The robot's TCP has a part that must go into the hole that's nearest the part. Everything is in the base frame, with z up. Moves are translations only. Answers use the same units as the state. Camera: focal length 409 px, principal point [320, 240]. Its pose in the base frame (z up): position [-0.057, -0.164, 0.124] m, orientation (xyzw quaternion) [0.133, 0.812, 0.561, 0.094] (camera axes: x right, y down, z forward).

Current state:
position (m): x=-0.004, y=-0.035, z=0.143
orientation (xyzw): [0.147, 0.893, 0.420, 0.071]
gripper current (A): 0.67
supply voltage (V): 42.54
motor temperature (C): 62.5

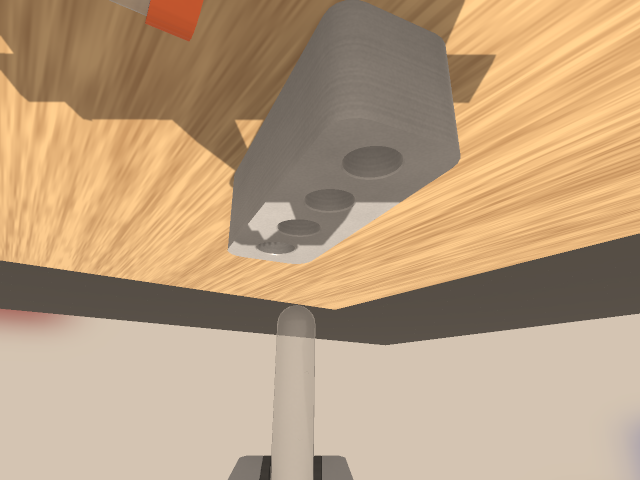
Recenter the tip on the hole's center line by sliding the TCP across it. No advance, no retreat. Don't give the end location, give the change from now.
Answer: x=0.000, y=0.000, z=0.000
